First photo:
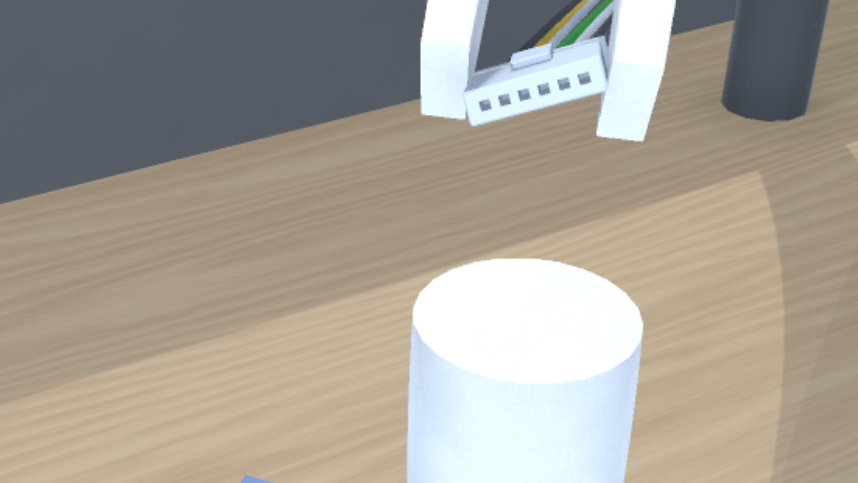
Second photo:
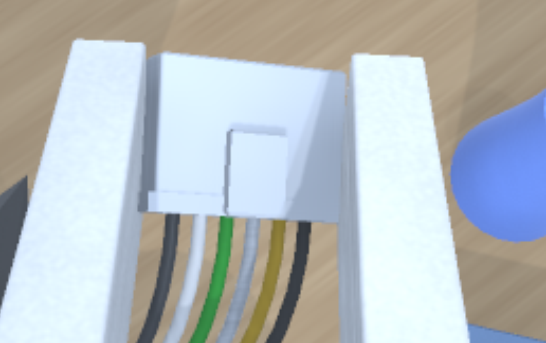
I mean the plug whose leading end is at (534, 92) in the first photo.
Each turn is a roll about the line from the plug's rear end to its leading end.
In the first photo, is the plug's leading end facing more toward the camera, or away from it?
toward

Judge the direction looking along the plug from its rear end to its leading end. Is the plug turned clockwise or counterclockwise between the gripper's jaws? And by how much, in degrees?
clockwise, 22°

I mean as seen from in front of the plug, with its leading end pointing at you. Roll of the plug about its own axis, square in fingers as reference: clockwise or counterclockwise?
counterclockwise

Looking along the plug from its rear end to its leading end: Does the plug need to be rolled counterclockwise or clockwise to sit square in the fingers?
counterclockwise

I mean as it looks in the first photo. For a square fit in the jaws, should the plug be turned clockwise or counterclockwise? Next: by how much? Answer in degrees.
clockwise, 22°
